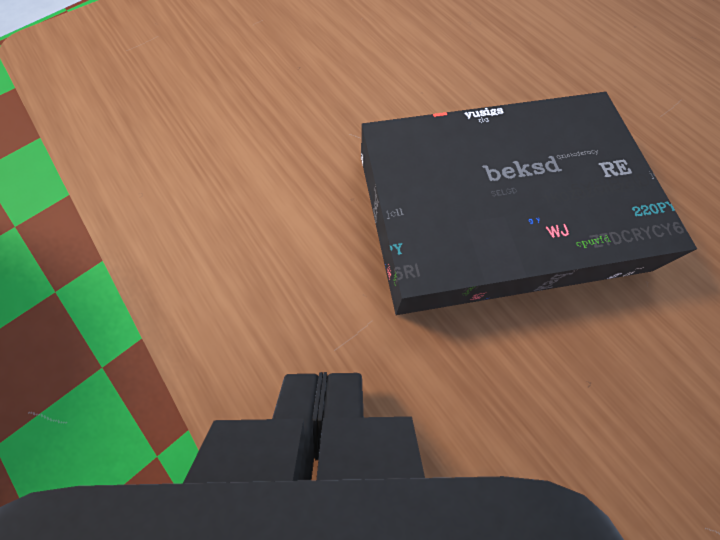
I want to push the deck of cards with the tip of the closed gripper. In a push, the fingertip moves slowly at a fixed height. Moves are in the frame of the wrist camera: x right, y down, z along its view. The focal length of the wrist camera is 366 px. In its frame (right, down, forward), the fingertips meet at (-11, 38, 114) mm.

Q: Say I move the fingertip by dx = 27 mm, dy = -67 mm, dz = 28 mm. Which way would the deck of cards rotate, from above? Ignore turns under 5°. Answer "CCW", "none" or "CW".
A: CW

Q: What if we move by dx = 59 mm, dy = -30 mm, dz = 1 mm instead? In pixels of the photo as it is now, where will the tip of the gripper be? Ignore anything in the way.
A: (511, 295)
